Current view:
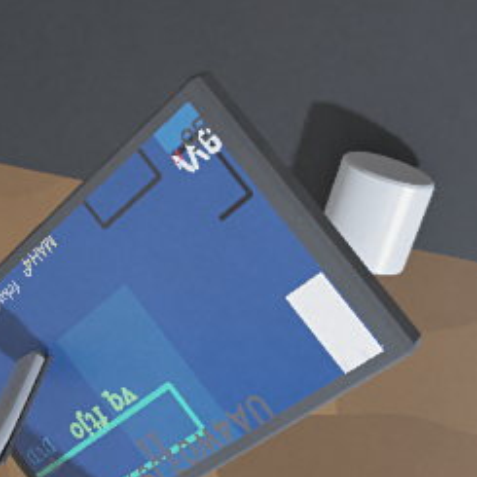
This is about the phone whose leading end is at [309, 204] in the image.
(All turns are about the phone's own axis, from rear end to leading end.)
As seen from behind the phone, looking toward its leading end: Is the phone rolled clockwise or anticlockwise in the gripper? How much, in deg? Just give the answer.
anticlockwise, 28 degrees
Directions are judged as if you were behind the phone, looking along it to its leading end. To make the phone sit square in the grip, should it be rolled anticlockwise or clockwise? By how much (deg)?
clockwise, 28 degrees
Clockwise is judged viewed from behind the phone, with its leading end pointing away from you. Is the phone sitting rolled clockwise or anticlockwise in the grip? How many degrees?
anticlockwise, 28 degrees
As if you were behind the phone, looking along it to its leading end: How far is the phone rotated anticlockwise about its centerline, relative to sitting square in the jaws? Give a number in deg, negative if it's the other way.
28
